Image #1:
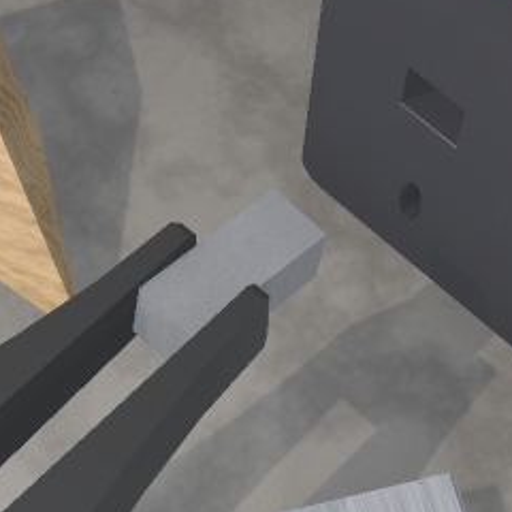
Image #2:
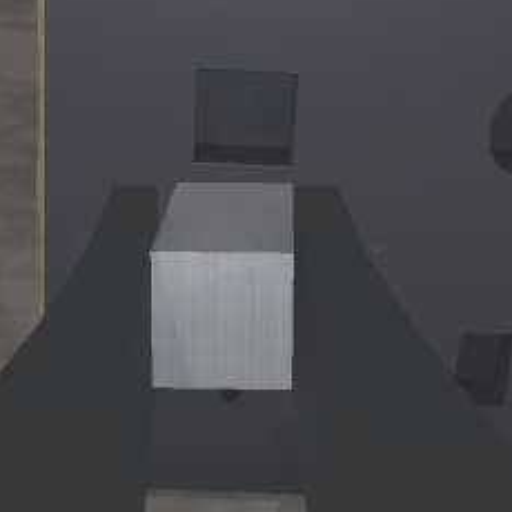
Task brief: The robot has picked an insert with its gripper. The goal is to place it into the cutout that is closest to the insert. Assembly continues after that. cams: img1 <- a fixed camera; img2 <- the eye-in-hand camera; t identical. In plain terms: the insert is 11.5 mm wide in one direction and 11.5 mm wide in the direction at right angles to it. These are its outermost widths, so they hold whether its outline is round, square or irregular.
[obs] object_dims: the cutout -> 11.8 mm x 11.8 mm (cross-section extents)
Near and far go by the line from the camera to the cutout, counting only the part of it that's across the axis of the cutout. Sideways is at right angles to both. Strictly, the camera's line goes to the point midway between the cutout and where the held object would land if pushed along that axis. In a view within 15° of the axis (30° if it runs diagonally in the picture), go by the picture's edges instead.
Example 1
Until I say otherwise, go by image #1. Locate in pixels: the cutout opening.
[431, 107]

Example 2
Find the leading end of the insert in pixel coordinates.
[294, 232]

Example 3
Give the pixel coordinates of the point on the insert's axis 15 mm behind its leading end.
[227, 283]

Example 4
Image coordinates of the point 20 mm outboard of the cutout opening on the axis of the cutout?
[348, 186]

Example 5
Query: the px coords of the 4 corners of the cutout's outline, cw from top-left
[407, 66], [464, 111], [455, 147], [400, 103]

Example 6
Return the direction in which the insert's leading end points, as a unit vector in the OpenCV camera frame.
[0.72, -0.50, 0.47]

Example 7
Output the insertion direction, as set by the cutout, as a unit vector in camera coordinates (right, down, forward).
[0.70, -0.63, 0.34]

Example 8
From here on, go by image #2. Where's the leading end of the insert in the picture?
[234, 238]

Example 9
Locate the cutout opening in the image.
[245, 119]

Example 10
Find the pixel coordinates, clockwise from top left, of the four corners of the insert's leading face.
[177, 182], [292, 183], [290, 294], [177, 292]

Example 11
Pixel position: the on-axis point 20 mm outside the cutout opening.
[247, 179]

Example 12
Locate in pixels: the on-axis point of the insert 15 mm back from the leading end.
[228, 276]

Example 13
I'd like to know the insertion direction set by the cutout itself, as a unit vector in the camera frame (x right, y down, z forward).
[0.00, -0.40, 0.92]

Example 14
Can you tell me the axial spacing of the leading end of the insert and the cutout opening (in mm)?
31.0

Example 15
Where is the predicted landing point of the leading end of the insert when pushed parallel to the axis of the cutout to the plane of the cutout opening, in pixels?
[233, 136]

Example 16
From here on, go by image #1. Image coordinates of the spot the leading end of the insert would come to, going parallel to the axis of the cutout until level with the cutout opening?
[424, 109]

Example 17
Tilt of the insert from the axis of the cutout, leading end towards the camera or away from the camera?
Away

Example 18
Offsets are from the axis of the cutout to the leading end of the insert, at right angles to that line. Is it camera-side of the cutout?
No.

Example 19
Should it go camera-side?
Yes.

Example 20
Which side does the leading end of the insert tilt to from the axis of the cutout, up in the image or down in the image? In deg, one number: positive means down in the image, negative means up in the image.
6

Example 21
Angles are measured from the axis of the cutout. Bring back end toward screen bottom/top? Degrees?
Toward screen bottom, 6°

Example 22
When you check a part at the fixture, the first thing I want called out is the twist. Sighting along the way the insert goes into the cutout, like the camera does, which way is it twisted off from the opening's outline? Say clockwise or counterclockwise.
counterclockwise

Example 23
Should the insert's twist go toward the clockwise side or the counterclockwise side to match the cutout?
clockwise

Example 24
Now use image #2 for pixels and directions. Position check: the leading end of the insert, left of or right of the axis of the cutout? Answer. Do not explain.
Left

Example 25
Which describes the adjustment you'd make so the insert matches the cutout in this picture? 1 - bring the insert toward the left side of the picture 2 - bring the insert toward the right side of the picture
2
